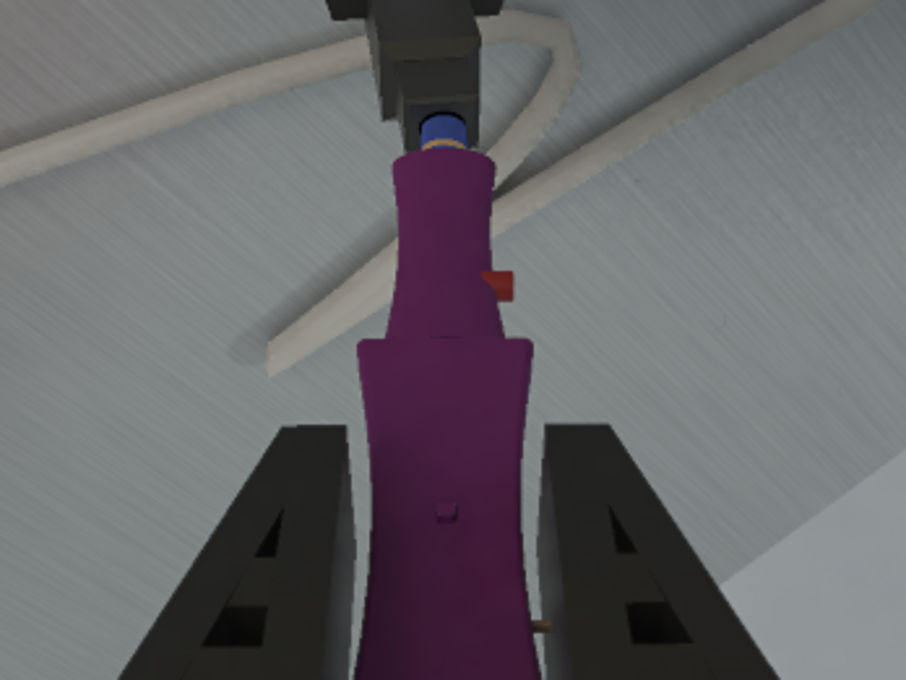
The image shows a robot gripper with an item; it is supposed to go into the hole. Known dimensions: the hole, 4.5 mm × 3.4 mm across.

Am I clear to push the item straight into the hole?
No. Tilt the item's back end 7° right and 2° farther from the camera, pivoting on its tip. Then slide it straight in.
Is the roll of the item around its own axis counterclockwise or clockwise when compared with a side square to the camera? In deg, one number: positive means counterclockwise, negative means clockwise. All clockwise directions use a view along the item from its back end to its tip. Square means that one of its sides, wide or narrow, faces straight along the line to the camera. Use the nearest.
0
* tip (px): (443, 129)
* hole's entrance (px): (442, 126)
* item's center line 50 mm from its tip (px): (446, 569)
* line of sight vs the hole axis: 33°
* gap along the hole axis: 0.4 mm
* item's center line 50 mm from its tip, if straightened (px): (552, 569)
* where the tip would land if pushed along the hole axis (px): (443, 127)
